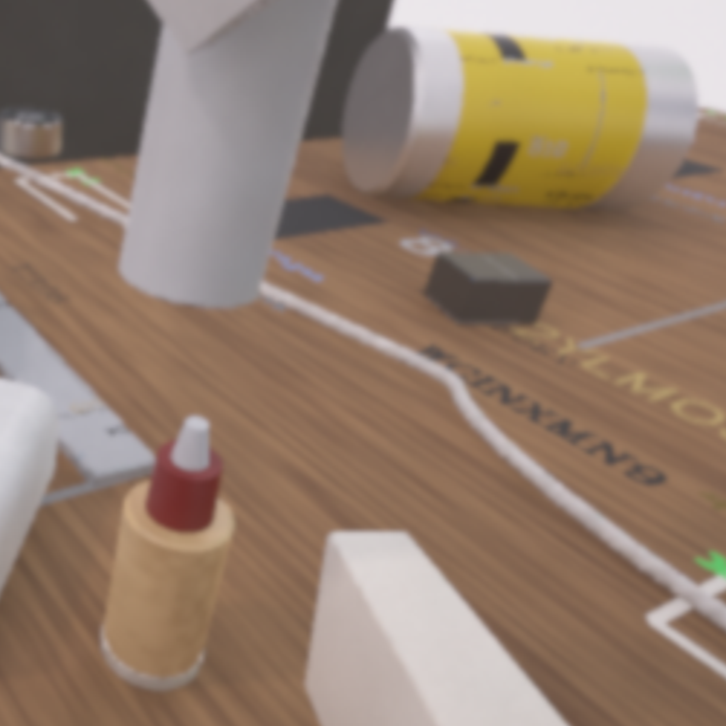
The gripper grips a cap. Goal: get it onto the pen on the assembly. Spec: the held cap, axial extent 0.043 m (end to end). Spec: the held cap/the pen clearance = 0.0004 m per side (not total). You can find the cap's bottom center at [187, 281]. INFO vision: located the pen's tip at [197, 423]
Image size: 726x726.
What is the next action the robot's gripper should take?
Tilt the cap's top 4.7 deg towards the camera, pivoting on its bottom. Shift the cap 3.9 mm right and 22.3 mm away from the camera. Then slide it straight on.
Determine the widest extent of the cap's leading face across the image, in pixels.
141 px
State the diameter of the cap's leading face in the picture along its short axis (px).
46 px
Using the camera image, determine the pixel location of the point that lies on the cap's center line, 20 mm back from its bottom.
[237, 56]
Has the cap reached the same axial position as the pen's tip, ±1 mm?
No
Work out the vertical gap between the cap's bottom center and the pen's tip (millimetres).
29.3 mm
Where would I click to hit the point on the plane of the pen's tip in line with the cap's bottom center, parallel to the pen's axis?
[143, 523]
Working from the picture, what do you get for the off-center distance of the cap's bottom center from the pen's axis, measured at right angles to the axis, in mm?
22.6 mm
